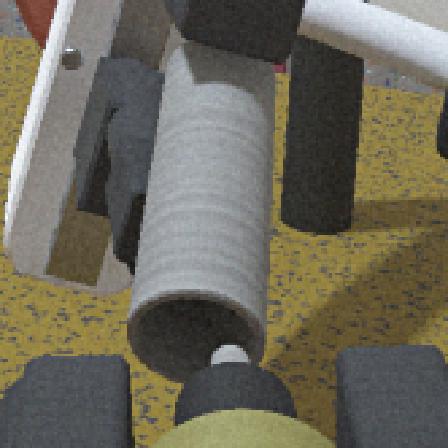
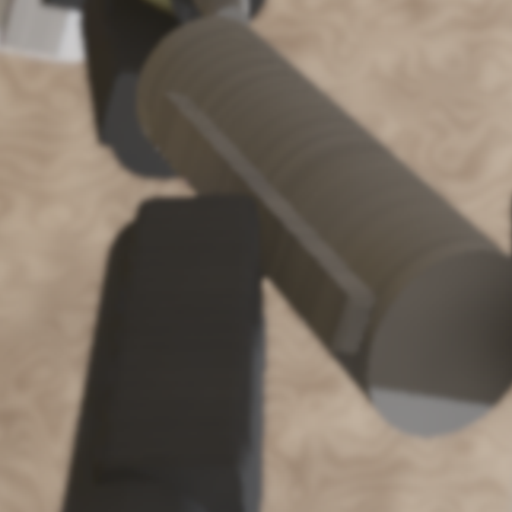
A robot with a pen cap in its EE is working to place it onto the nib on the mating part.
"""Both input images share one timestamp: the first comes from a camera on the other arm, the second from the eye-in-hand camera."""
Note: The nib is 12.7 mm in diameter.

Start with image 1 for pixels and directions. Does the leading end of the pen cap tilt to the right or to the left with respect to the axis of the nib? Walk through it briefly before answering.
Leading end at (195, 340)
30 mm back along its center line: (213, 157)
If it were straight, that would be at (188, 205)
The difference has a component of 28.2 px to the right
At about 7.78 px/mm, that's 28.2 / 7.78 = 3.6 mm
Its rear end leans asin(3.6 / 30) = 7° that way, so its leading end points to the left
=> Left
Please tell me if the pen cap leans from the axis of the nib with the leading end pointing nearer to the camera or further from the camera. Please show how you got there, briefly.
Leading end at (195, 340)
30 mm back along its center line: (213, 157)
If it were straight, that would be at (188, 205)
The difference has a component of 51.3 px nearer to the camera
At about 6.99 px/mm, that's 51.3 / 6.99 = 7.3 mm
Its rear end leans asin(7.3 / 30) = 14° that way, so its leading end points further from the camera
=> Further
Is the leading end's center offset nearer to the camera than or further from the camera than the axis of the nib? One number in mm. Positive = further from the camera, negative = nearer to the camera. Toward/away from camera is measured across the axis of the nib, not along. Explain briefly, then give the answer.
Image 1: leading end at (195, 340), nib at (229, 361)
Image 2: leading end at (204, 86), nib at (231, 23)
Let g be the gap along the axis, d the offset away from image 1's camera, and s the offset to the right in image 1
s ≈ -3.4 mm
In image 1 it looks 2.4 mm out along the axis: 0.57 g - 0.82 d - 0.02 s = 2.4
In image 2 it looks -4.7 mm across the axis (right is positive): -0.82 d + 0.57 s = -4.7
Solving: g = 8.9 mm, d = 3.4 mm
=> +3.4
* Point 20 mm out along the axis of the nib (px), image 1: (220, 257)
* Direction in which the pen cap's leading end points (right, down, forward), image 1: [-0.14, 0.53, -0.84]
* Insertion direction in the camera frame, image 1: [-0.05, 0.30, -0.95]
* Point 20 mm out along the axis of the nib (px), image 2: (265, 119)
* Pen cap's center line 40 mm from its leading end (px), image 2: (411, 298)
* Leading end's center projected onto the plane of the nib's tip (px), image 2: (192, 45)
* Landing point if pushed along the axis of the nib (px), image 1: (198, 391)
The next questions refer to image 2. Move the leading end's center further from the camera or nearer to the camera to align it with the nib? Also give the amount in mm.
Nearer, 1.0 mm
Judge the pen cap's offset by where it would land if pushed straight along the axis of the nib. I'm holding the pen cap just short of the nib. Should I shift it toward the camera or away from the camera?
I should shift it toward the camera.
